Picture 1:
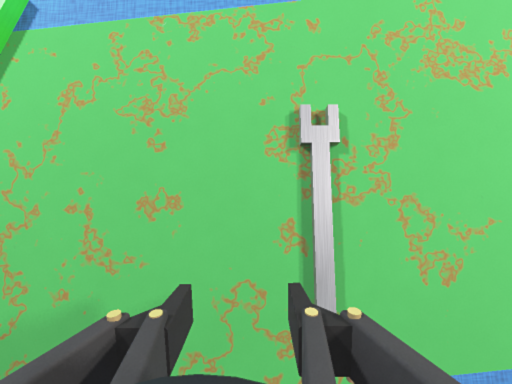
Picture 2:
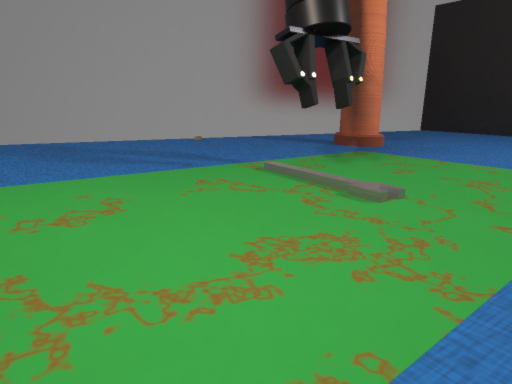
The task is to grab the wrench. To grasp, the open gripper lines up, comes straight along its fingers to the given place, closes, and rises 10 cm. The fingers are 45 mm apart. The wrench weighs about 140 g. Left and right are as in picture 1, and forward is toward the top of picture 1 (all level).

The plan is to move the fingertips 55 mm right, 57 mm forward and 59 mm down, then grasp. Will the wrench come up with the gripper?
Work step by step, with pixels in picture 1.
Open fingertips: (290, 197) and (352, 196)
Their height above the table: 8 mm
Way in: clear.
The fingers overlap it by 2 mm from their tips.
Width at the pads: 12 mm
Once gripped, the pads press on it head-on.
Weight: about 140 g
Center of mass: (321, 197)
The pads can hold that.
Answer: Yes.

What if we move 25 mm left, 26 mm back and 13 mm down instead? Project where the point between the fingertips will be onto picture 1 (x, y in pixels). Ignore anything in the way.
(192, 349)

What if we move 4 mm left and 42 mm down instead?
(239, 282)

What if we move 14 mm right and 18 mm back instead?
(269, 343)

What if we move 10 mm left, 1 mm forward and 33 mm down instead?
(227, 284)

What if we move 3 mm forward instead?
(240, 295)

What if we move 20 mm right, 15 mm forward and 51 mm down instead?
(275, 257)

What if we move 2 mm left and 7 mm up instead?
(233, 307)
